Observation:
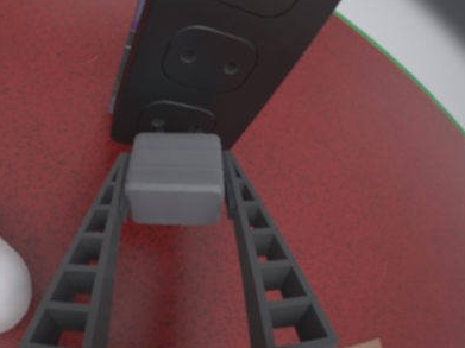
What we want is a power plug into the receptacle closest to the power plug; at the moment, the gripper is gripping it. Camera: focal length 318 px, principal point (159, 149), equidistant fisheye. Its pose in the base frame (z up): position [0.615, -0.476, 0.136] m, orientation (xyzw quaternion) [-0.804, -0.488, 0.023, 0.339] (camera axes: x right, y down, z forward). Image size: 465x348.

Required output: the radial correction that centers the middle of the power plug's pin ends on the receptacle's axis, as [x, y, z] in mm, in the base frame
[-1.2, -1.8, 2.6]
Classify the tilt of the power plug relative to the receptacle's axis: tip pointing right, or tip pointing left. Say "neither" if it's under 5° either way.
neither
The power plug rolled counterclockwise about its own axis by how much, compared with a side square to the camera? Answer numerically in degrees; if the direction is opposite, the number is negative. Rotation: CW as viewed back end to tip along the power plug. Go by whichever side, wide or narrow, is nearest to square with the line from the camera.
+3
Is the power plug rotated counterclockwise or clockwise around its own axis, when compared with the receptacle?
Counterclockwise
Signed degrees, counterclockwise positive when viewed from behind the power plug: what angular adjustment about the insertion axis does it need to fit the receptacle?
-20
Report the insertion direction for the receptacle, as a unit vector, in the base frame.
[-0.84, 0.55, 0.00]
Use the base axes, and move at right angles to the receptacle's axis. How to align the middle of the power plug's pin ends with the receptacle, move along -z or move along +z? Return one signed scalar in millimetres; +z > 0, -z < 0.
+2.6
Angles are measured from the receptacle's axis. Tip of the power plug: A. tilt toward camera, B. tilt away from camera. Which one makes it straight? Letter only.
A
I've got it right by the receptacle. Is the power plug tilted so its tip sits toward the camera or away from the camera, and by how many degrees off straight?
Tip away from the camera, 12°
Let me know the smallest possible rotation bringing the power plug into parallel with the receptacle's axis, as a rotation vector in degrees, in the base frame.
[5, 8, 8]
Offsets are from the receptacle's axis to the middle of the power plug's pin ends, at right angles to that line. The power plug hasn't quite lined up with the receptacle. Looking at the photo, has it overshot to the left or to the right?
It has overshot to the right.
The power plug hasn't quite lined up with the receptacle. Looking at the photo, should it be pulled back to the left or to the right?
It should be pulled back to the left.
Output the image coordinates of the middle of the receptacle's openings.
(176, 125)
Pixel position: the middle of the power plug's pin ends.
(178, 131)
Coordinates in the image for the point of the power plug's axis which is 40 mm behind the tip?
(175, 193)
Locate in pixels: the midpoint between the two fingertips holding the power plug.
(175, 158)
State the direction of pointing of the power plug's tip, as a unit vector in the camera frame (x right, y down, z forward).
[0.08, -0.67, 0.74]
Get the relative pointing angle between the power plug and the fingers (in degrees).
7°
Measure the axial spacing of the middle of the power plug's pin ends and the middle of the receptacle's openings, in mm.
1.1 mm
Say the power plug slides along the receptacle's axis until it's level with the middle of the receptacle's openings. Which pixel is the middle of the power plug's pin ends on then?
(178, 129)
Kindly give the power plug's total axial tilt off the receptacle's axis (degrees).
12°
